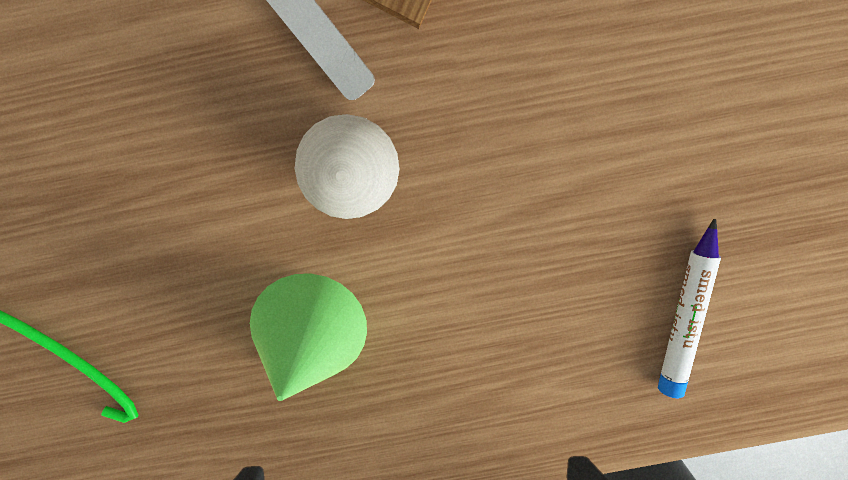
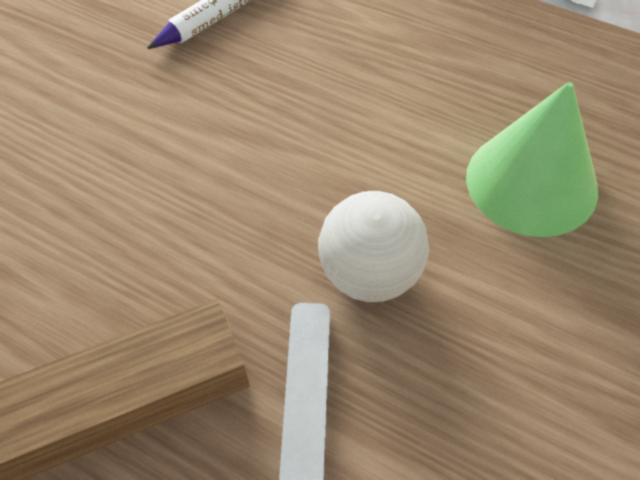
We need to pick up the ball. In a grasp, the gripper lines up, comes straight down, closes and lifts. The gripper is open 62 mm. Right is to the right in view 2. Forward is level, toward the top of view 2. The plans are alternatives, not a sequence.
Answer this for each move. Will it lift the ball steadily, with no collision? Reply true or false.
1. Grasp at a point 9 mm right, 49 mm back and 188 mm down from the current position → false
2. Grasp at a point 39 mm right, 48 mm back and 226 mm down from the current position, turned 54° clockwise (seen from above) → false
